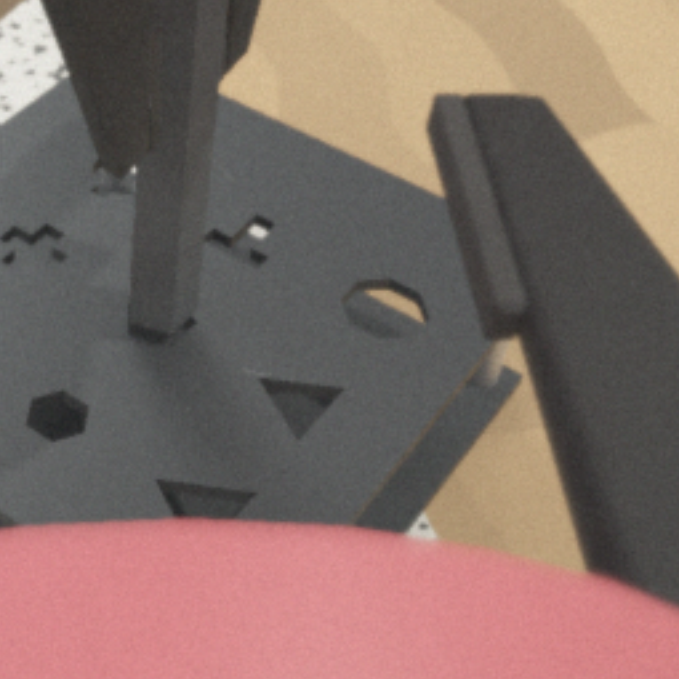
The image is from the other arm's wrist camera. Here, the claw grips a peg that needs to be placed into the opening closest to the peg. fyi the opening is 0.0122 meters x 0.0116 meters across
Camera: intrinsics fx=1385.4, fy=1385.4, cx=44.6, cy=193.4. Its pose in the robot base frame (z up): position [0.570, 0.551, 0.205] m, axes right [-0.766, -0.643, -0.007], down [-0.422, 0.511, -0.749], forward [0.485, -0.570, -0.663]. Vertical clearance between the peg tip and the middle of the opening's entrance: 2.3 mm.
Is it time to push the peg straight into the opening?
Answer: Yes. It's lined up and straight, so slide it straight in.
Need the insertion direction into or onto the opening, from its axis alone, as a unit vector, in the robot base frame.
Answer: [0.00, 0.00, -1.00]
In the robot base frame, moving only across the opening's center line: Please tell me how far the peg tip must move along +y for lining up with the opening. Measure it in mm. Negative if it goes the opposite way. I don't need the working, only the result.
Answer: 0
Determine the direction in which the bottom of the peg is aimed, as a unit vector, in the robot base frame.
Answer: [0.00, 0.00, -1.00]
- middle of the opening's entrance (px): (158, 320)
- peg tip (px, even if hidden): (159, 310)
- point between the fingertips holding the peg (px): (177, 109)
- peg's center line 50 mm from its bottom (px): (176, 66)
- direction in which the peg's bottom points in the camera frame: [0.00, 0.75, 0.66]
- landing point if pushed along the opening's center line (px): (158, 320)
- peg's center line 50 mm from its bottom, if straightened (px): (176, 67)
